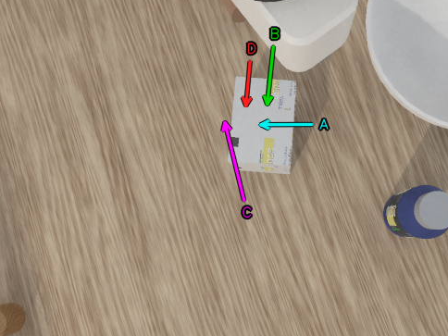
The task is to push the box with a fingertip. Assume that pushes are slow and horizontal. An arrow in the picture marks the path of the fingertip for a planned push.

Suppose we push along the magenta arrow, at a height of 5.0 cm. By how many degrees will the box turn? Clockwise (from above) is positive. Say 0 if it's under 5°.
40
